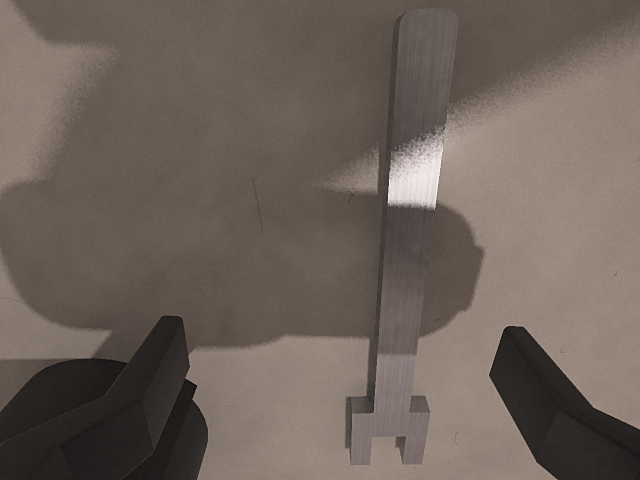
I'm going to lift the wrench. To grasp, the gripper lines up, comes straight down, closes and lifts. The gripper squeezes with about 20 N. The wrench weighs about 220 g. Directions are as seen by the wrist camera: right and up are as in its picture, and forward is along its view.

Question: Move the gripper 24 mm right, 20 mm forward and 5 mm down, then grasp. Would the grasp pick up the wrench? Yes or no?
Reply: No
